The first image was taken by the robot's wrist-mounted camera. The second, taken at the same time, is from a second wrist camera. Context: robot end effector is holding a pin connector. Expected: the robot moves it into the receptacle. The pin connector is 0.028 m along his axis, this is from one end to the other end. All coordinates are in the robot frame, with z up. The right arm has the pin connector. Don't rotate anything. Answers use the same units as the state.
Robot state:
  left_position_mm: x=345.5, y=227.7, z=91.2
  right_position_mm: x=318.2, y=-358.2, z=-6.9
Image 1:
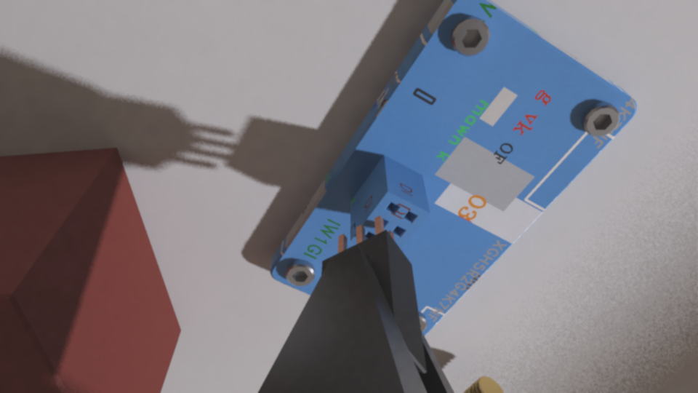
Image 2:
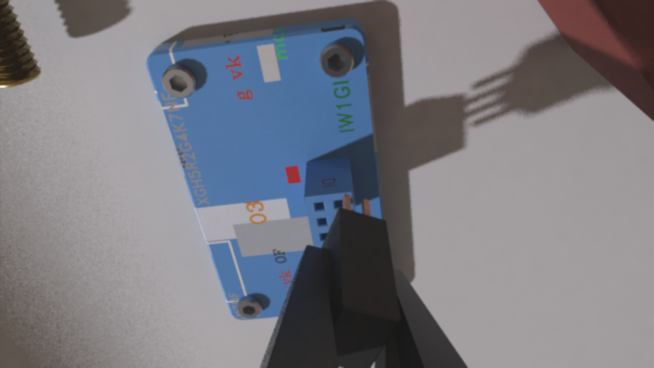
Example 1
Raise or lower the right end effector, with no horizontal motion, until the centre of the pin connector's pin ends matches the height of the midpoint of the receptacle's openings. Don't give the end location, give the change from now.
x=0.0, y=0.0, z=-1.7
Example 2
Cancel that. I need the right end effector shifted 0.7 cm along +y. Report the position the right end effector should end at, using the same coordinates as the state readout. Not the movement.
x=318.2, y=-351.2, z=-6.9
